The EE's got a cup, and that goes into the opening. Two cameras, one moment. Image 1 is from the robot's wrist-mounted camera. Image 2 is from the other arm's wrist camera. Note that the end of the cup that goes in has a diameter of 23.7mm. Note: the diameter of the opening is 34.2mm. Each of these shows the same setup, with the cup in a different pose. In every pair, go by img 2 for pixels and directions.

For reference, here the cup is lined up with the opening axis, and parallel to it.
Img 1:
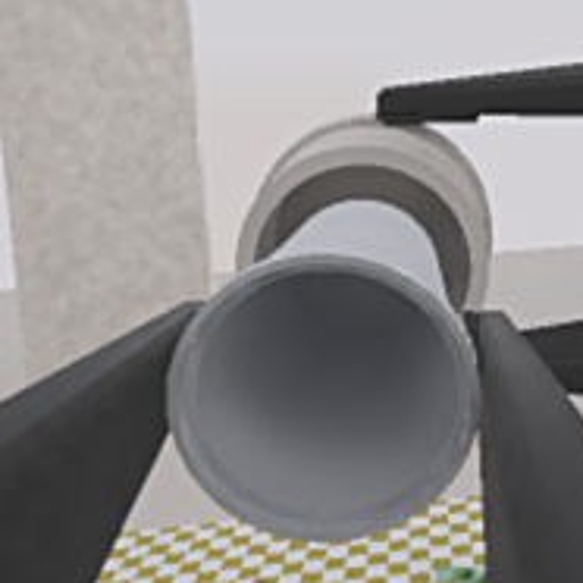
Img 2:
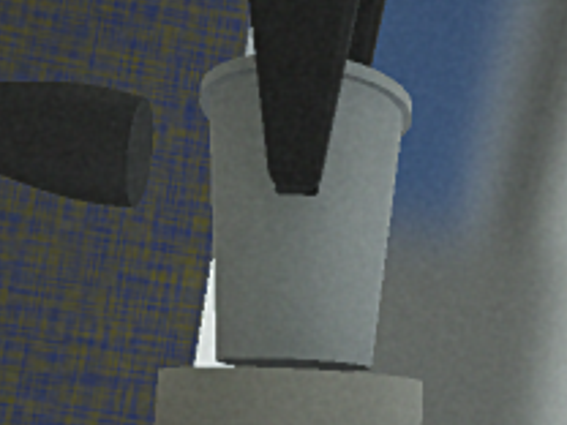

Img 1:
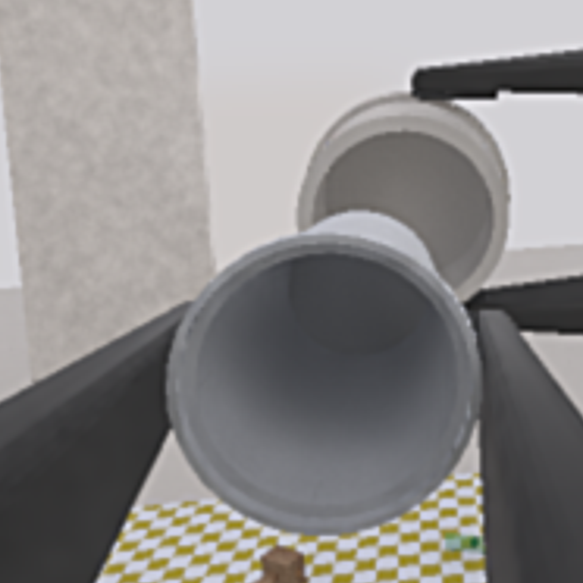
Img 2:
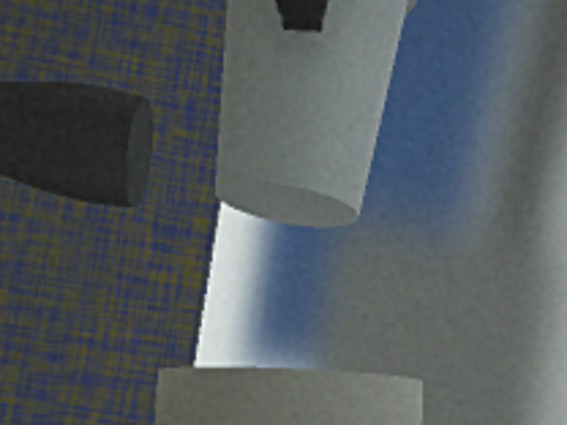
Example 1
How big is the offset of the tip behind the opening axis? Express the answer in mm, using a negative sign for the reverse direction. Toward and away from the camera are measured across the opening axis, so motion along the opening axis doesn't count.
6

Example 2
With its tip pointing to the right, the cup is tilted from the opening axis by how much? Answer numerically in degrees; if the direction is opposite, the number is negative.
-5

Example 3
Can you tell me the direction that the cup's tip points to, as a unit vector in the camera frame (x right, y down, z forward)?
[-0.13, 0.99, -0.11]

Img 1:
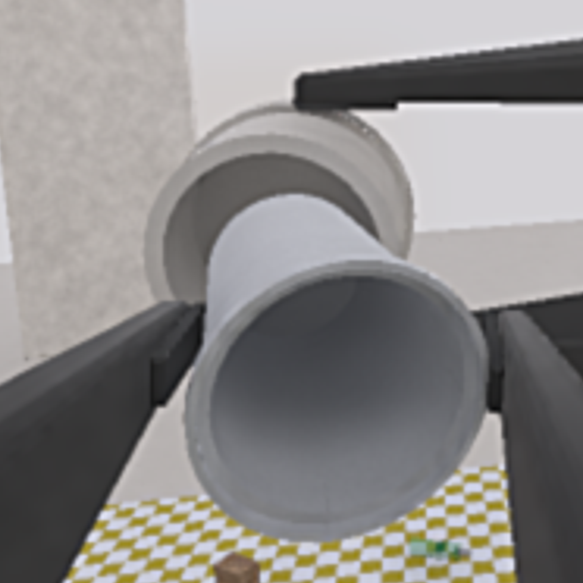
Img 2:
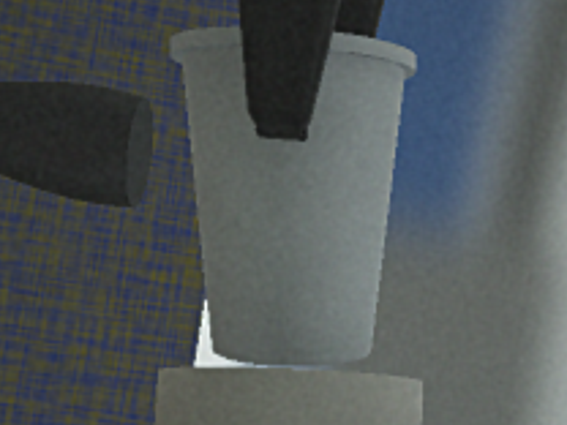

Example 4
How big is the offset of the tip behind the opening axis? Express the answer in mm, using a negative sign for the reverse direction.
-3

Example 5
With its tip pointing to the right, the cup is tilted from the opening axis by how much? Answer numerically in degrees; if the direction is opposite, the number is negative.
2

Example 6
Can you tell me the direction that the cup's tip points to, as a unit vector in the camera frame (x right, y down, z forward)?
[-0.04, 0.98, 0.20]

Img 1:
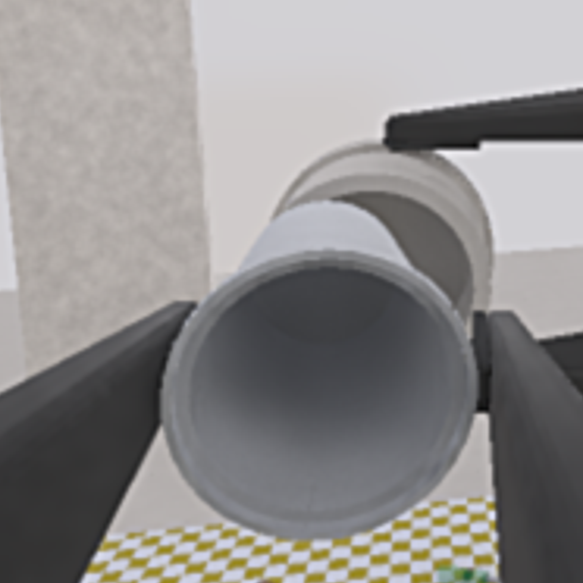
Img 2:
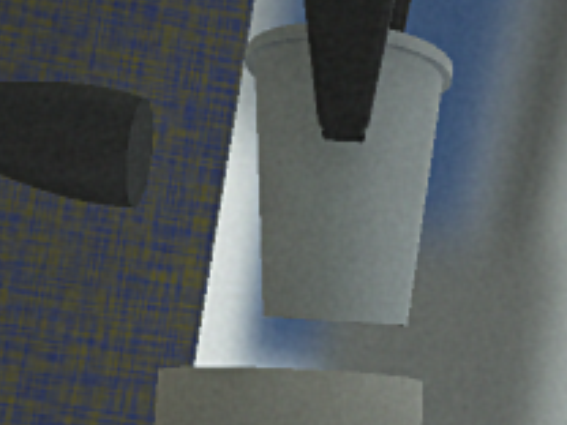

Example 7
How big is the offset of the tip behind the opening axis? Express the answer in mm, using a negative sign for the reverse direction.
6

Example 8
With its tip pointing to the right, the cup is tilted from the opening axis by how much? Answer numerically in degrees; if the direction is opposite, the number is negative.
0

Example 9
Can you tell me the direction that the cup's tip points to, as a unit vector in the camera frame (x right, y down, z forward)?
[-0.06, 1.00, 0.02]
